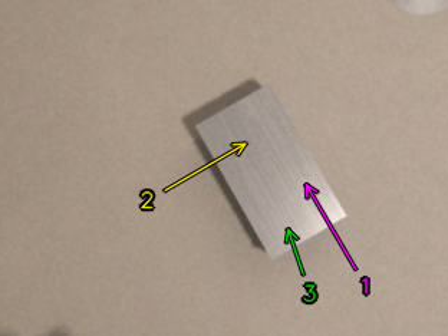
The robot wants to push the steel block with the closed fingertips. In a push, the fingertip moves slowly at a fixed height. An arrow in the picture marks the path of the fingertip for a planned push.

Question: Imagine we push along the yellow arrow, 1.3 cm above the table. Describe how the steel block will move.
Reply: It slides, and turns clockwise by about 35° (seen from above).
